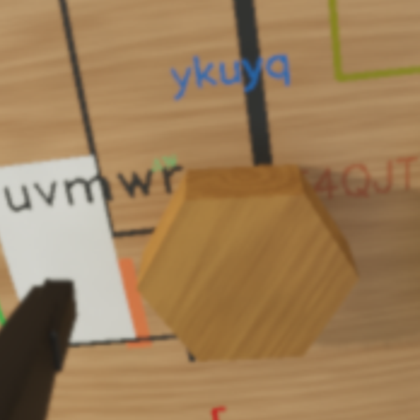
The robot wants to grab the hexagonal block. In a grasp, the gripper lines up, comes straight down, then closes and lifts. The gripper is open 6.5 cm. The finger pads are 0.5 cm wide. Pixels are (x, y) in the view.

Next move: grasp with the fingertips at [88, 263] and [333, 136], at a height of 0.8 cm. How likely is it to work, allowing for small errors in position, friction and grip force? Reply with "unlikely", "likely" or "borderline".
unlikely
